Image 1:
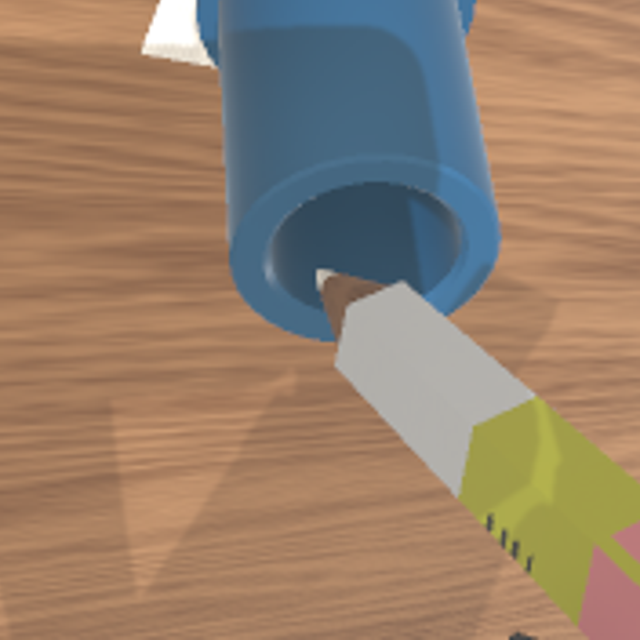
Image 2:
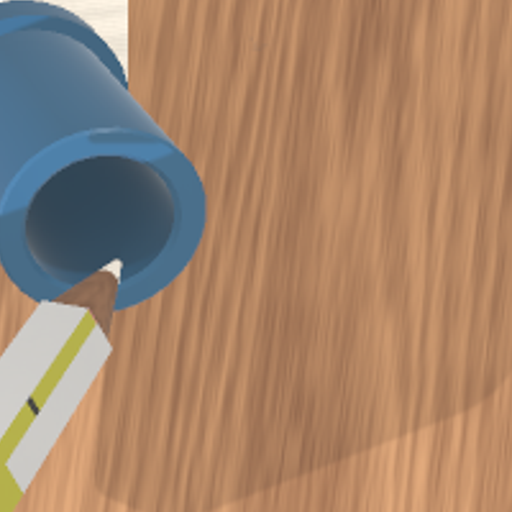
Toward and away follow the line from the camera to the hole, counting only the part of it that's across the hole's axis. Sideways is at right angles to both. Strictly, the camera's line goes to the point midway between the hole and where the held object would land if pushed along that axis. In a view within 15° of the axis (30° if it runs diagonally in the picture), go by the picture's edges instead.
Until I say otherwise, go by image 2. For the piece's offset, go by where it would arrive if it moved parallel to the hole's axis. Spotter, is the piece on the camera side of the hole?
No
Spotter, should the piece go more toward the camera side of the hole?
Yes
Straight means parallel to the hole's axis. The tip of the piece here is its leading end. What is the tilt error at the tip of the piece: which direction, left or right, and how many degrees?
Right, 27.3°
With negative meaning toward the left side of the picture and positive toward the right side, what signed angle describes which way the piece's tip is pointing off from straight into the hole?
+27.3°
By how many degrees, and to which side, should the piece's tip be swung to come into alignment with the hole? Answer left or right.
27.3 degrees, left
